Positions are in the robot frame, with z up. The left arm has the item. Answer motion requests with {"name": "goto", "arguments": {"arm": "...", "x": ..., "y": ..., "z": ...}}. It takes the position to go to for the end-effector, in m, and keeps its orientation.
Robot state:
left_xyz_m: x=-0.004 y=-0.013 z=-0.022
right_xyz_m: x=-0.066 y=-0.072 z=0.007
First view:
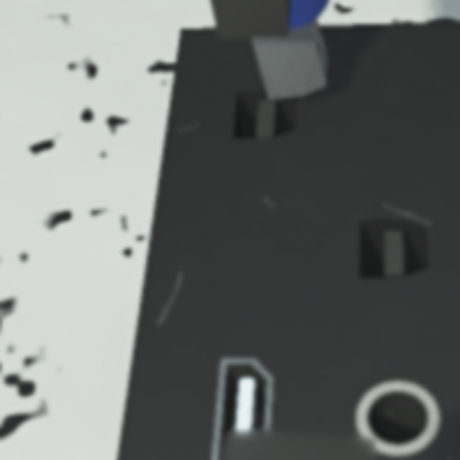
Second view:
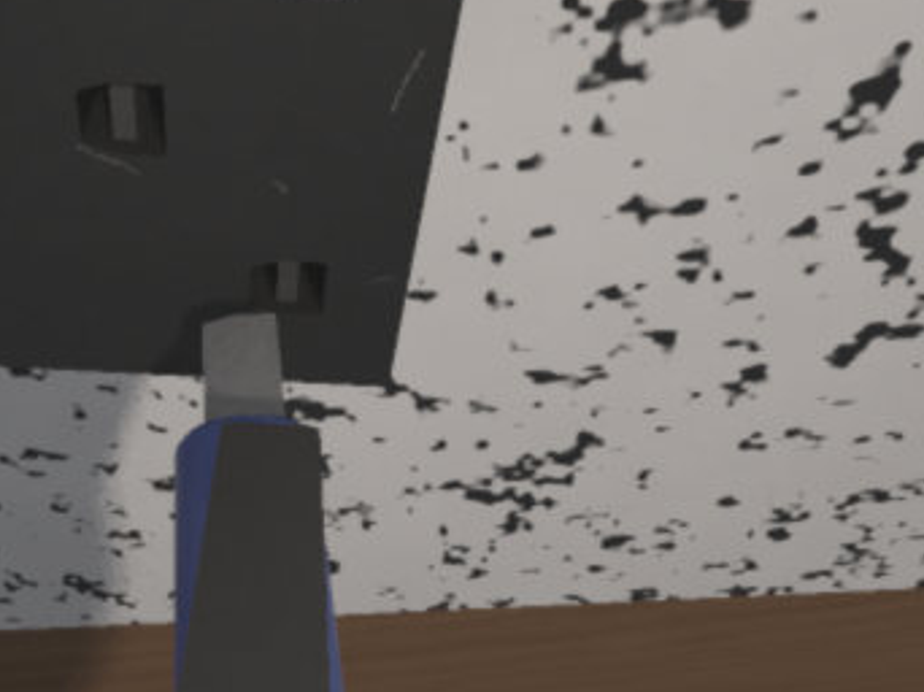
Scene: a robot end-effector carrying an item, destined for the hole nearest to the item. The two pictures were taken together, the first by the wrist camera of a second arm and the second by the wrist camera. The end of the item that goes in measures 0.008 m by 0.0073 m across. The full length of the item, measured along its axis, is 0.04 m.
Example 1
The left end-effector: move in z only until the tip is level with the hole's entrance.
{"name": "goto", "arguments": {"arm": "left", "x": -0.004, "y": -0.013, "z": -0.029}}
